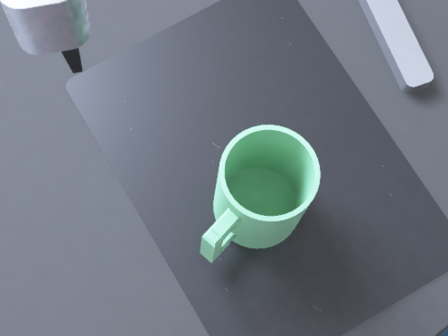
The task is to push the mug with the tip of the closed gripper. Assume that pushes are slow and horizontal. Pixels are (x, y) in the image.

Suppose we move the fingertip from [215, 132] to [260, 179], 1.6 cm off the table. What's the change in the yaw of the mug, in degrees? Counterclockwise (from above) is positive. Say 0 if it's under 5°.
-27
